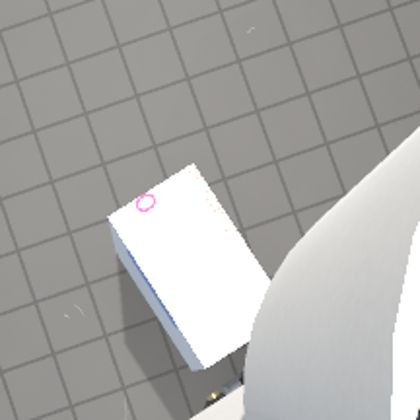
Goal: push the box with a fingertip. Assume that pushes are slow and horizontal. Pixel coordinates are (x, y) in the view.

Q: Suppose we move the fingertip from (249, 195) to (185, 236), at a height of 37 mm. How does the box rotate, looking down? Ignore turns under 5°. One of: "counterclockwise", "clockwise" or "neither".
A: counterclockwise
